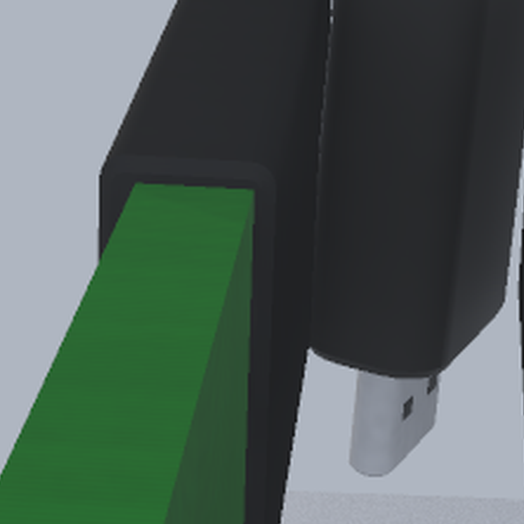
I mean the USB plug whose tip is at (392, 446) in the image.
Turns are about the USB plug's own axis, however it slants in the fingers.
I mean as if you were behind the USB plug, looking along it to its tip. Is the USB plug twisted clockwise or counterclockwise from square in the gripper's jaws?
Clockwise
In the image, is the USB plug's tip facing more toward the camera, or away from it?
Away
